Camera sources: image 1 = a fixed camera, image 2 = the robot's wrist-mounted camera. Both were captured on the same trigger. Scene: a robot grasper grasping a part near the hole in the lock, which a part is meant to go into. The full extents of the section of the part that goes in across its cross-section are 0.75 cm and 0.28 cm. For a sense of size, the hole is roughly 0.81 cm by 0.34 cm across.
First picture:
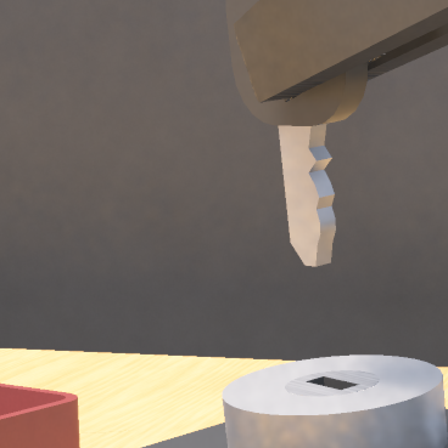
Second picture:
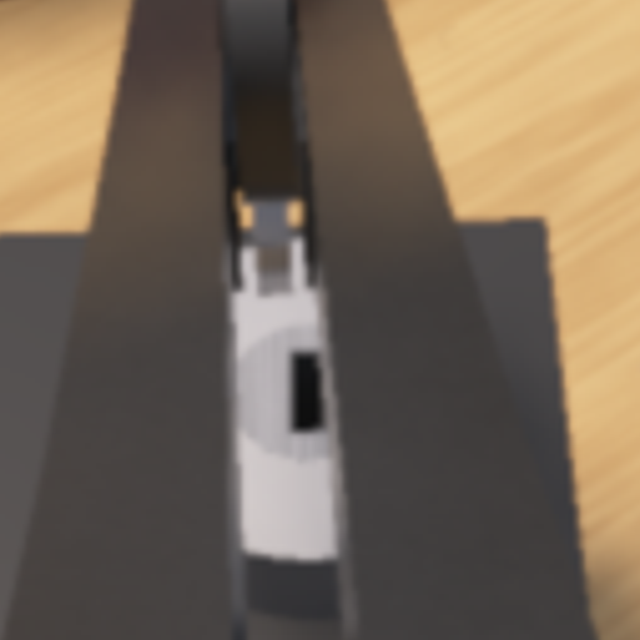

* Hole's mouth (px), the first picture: (332, 383)
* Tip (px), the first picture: (317, 264)
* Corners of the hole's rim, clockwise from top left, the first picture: (305, 381), (323, 376), (359, 384), (341, 390)
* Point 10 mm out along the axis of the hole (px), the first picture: (325, 314)
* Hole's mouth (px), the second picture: (309, 390)
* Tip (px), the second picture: (275, 284)
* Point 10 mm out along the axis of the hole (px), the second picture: (306, 319)
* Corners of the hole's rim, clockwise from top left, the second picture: (288, 350), (329, 349), (331, 431), (290, 433)
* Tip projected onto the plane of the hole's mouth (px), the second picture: (282, 414)
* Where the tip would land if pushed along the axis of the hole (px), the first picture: (329, 389)
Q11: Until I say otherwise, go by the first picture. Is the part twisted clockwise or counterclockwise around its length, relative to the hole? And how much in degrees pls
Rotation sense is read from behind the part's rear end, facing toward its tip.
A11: 2° counterclockwise
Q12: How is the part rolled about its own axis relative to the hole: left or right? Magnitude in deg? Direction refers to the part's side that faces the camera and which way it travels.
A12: 2° right
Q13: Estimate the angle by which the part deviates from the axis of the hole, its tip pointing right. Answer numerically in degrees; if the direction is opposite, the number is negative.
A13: 0
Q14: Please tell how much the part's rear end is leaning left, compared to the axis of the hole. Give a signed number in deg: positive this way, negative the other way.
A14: 0
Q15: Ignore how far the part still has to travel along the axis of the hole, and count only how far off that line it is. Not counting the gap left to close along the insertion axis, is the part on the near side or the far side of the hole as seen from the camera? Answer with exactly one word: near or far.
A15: near
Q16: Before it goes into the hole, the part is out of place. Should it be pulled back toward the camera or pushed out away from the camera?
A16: Pushed out
